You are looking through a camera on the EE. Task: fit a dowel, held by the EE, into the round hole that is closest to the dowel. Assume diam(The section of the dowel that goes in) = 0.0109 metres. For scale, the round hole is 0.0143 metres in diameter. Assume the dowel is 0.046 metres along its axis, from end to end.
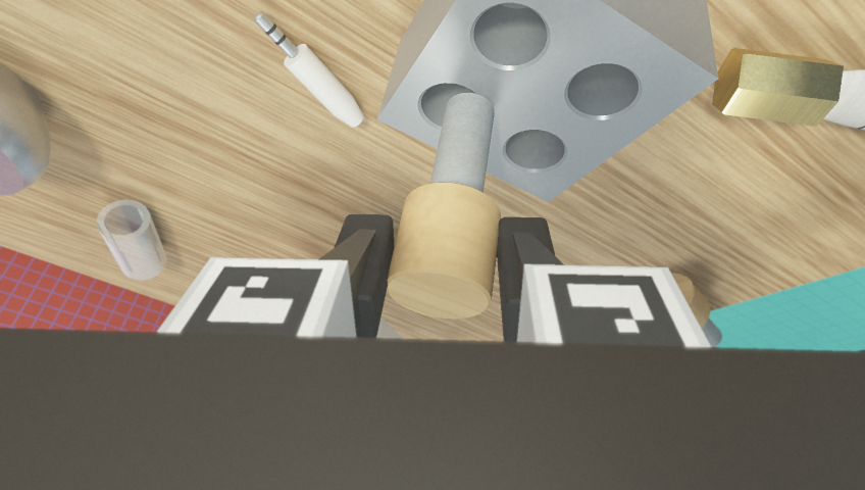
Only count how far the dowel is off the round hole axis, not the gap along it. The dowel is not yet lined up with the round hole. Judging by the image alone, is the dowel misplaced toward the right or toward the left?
Toward the right
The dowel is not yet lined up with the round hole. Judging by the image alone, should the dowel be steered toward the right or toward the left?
Toward the left
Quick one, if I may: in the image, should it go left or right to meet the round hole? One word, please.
left
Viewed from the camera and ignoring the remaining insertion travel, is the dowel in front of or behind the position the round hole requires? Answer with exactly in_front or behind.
in_front
